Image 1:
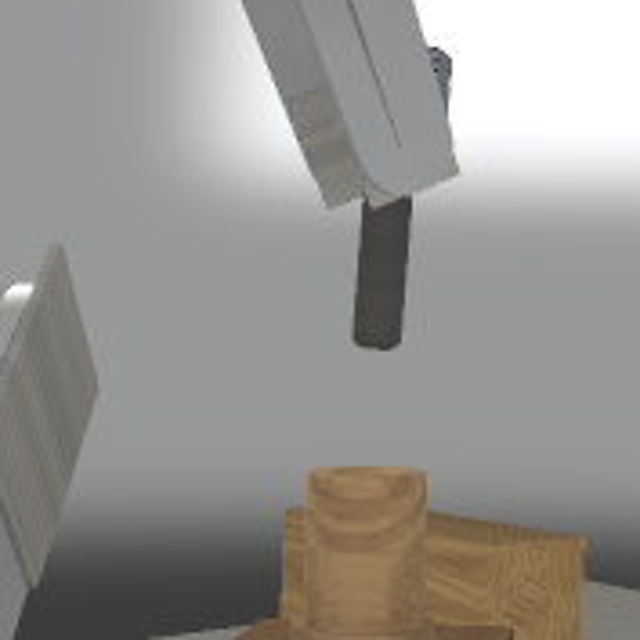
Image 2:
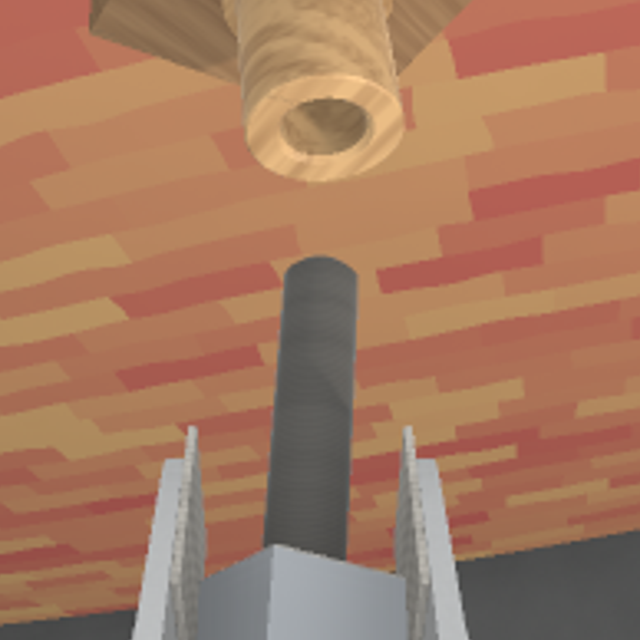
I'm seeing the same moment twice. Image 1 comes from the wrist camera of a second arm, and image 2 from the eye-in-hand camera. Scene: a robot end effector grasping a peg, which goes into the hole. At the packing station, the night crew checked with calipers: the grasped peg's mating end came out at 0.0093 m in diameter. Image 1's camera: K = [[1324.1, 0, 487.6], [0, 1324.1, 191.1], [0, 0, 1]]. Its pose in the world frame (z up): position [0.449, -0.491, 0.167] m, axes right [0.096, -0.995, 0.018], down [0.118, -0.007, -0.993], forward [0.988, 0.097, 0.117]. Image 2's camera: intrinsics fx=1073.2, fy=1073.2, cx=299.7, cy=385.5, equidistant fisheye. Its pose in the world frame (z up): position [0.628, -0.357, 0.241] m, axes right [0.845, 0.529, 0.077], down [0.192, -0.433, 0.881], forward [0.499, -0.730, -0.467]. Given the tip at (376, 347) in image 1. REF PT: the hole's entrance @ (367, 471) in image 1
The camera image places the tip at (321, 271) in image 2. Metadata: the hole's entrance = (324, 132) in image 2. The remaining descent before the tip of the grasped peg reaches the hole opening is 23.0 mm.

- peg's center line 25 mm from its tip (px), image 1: (386, 213)
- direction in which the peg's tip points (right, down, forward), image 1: [-0.08, 1.00, 0.01]
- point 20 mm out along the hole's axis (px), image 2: (339, 250)
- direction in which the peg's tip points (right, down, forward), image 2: [0.06, -0.88, 0.47]
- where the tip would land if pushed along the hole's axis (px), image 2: (307, 133)
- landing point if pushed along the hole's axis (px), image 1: (372, 472)
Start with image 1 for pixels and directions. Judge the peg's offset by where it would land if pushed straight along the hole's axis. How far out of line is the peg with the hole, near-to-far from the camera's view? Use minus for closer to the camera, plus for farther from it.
-2.3 mm
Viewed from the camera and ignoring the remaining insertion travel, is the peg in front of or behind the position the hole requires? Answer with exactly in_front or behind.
in_front
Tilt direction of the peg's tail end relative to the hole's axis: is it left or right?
right
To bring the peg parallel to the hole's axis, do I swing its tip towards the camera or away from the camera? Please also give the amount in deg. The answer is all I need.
towards, 7 deg
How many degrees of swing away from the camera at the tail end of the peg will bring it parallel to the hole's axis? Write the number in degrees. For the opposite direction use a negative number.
+7
